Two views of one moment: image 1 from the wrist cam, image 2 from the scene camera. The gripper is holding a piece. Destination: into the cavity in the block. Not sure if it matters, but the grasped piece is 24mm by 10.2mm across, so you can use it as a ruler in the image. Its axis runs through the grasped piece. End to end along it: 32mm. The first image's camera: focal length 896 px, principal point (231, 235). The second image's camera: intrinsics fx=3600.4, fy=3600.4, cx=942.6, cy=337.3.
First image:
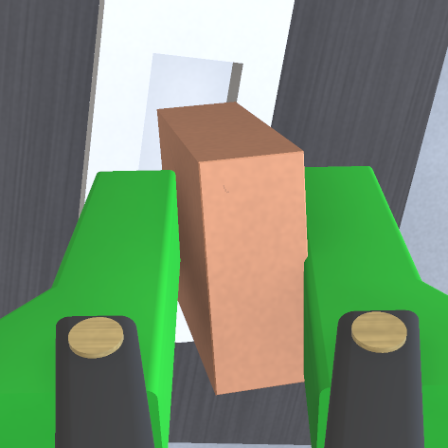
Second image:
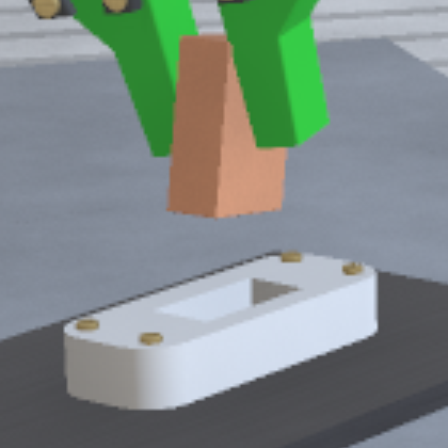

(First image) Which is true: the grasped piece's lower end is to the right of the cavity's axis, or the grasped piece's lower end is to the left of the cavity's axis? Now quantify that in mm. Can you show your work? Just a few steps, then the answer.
Leading end at (203, 196), cavity at (185, 147)
Gap along the axis ≈ 17.2 mm
Pushed straight in, it lands at (186, 149)
Its miss has a component of 0.3 px to the right
Scale that way ≈ 6.75 px/mm
Offset = 0.3 / 6.75 = 0.0 mm
Answer: 0.0 mm
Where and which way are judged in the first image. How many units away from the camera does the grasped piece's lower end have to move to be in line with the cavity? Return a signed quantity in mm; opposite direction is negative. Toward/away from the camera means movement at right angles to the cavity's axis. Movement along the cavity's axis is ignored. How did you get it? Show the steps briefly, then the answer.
The first image: leading end at (203, 196), cavity at (185, 147)
The second image: leading end at (225, 210), cavity at (229, 299)
Let g be the gap along the axis, d the offset away from the first image's camera, and s the offset to the right in the first image
s ≈ 0.0 mm
In the first image it looks 6.8 mm out along the axis: 0.38 g + 0.93 d = 6.8
In the second image it looks 16.5 mm out along the axis: 0.96 g - 0.26 d - 0.08 s = 16.5
Solving: g = 17.3 mm, d = 0.3 mm
Answer: -0.3
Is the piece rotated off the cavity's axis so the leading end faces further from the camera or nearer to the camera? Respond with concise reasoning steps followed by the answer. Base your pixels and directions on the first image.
If it were straight, the piece would be seen about 25° from end-on
It's seen about 17° from end-on
Its tail end leans 25 - 17 = 8° nearer to the camera, so its leading end points further from the camera
Answer: further
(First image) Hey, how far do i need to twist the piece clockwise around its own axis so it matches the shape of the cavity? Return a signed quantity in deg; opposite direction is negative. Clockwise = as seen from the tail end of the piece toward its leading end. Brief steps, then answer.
Across its leading end, its midline runs from (164, 200) to (240, 192)
Matched to the cavity, that would run from (164, 193) to (240, 199)
So it's rolled about 11° anticlockwise
Answer: 11
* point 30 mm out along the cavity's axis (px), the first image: (217, 237)
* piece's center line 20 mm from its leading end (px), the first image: (233, 240)
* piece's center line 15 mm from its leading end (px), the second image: (231, 130)
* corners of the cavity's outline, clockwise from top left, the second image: (152, 310), (250, 277), (303, 288), (206, 321)
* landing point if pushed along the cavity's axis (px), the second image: (228, 299)
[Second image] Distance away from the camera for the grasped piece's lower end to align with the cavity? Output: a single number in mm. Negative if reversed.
0.4
